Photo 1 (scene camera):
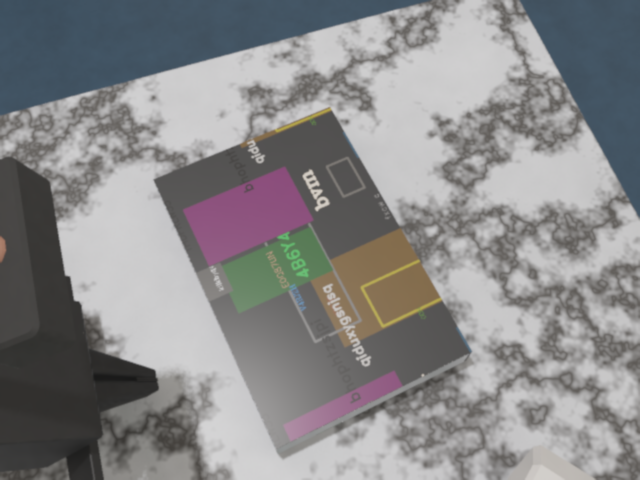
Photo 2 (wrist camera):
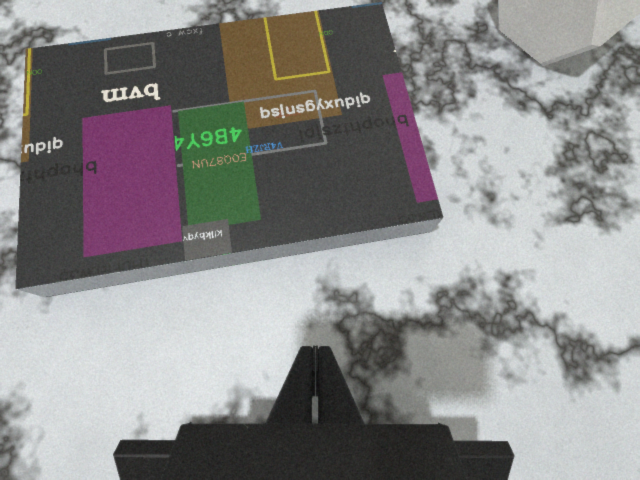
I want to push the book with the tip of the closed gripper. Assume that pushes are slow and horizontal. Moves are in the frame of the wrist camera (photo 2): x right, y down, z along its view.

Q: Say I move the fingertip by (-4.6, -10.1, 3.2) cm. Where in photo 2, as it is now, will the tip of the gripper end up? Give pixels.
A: (224, 137)

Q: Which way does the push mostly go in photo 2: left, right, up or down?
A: up

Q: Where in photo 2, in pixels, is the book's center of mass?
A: (225, 139)

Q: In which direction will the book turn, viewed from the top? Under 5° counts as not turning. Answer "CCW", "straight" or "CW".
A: straight
